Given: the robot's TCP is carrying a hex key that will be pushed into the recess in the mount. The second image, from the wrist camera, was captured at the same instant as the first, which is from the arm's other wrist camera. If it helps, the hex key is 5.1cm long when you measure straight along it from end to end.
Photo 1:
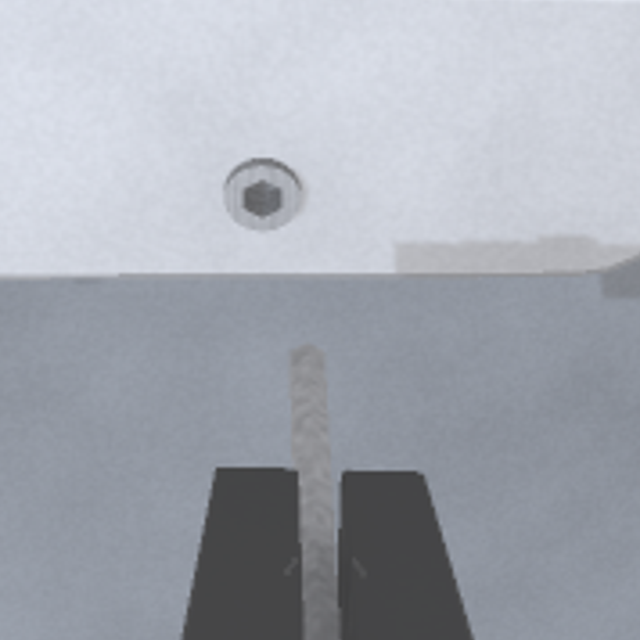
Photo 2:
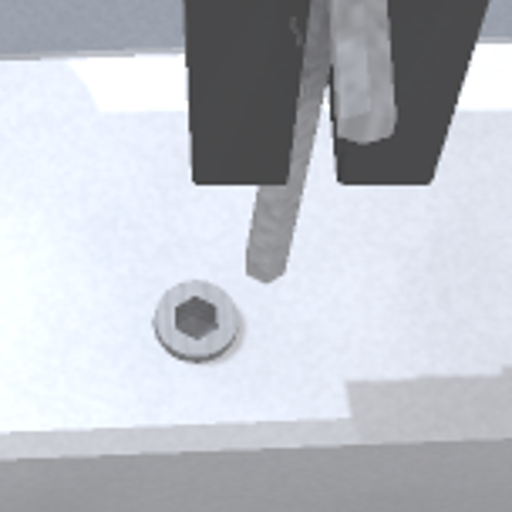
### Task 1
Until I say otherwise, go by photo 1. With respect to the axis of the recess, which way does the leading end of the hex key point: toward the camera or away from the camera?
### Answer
Away
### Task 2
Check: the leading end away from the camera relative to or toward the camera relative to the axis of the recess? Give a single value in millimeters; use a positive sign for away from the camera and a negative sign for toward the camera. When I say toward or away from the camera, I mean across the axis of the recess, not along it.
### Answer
4.1
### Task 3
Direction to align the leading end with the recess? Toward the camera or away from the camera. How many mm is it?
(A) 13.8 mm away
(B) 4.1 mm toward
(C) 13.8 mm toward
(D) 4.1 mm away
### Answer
B
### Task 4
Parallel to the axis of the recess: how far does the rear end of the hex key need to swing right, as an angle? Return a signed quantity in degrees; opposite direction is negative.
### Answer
-1
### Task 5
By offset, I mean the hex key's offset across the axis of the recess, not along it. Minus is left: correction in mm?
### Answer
-3.8 mm
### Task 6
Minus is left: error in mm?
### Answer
3.8 mm
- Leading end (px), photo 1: (306, 358)
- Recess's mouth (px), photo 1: (262, 198)
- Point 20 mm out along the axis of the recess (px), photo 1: (260, 329)
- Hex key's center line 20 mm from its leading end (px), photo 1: (313, 509)
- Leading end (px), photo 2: (264, 265)
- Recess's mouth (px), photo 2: (196, 317)
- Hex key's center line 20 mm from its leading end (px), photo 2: (292, 128)
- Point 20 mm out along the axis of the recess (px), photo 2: (211, 208)
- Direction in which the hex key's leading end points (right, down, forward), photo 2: [-0.03, 0.41, 0.91]
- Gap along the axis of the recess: 18.4 mm
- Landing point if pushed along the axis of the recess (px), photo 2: (245, 361)
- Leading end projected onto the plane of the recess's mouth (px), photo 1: (304, 237)
